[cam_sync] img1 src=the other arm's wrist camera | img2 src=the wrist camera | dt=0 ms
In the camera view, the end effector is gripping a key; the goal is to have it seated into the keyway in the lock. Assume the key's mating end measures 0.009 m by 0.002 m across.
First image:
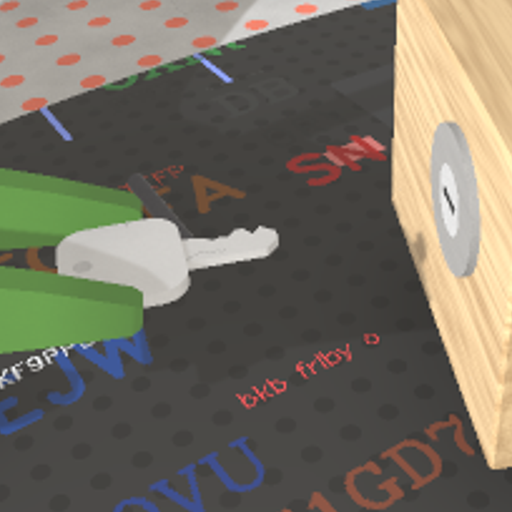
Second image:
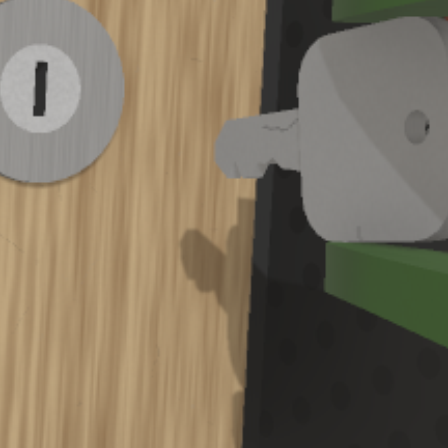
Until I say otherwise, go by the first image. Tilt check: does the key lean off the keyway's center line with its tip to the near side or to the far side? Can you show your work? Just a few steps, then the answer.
If it were straight, the key would be seen about 87° from end-on
It's seen about 81° from end-on
Its rear end leans 87 - 81 = 6° to the near side, so its tip points to the far side
Answer: far side
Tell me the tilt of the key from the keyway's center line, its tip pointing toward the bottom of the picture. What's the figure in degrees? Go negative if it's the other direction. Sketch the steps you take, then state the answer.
Tip at [276, 237]
30 mm back along its center line: [136, 262]
If it were straight, that would be at [136, 256]
The difference has a component of 5.8 px toward the bottom of the picture
At about 4.83 px/mm, that's 5.8 / 4.83 = 1.2 mm
Its rear end leans asin(1.2 / 30) = 2° that way, so its tip points toward the top of the picture
Answer: -2
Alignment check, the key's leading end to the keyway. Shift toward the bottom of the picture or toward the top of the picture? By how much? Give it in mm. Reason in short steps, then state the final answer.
Tip at [276, 237], keyway at [449, 200]
Gap along the axis ≈ 34.5 mm
Pushed straight in, it lands at [435, 218]
Its miss has a component of 16.7 px toward the bottom of the picture
Scale that way ≈ 4.77 px/mm
Offset = 16.7 / 4.77 = 3.5 mm
Answer: 3.5 mm up
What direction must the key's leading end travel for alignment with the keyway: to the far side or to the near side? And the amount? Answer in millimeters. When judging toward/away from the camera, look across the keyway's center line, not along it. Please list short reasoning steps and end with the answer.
The first image: tip at [276, 237], keyway at [449, 200]
The second image: tip at [220, 153], keyway at [40, 88]
Let g be the gap along the axis, d the offset away from the first image's camera, and s the offset downward in the first image
s ≈ 3.5 mm
In the first image it looks 36.8 mm out along the axis: 0.97 g + 0.23 d = 36.8
In the second image it looks 10.3 mm across the axis (down is positive): 0.85 d - 0.53 s = 10.3
Solving: g = 34.5 mm, d = 14.3 mm
Answer: 14.3 mm to the near side
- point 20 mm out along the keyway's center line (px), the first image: [351, 211]
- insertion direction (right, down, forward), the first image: [0.96, -0.14, 0.26]
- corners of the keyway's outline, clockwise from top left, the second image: [35, 61], [47, 61], [44, 116], [33, 115]
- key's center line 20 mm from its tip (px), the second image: [309, 142]
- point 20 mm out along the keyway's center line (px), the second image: [102, 86]
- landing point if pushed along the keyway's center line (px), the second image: [97, 147]
